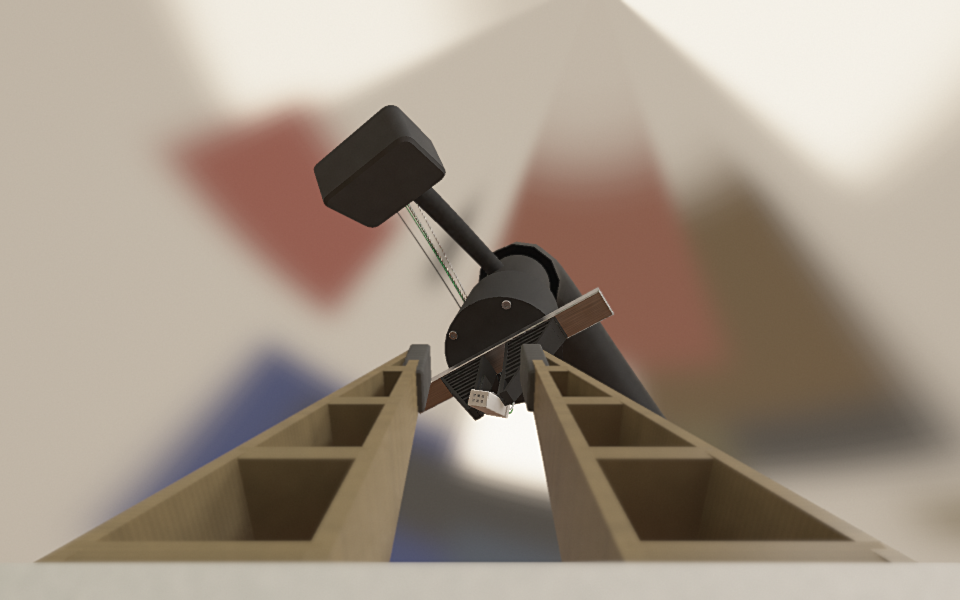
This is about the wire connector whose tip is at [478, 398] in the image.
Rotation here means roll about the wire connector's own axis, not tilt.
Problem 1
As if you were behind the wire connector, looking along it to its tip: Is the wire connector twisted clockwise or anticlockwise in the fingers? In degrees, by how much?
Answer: 31° anticlockwise
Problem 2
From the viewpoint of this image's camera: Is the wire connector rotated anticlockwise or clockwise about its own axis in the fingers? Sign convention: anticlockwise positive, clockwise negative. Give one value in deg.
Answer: -31
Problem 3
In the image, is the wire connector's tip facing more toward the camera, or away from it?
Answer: toward
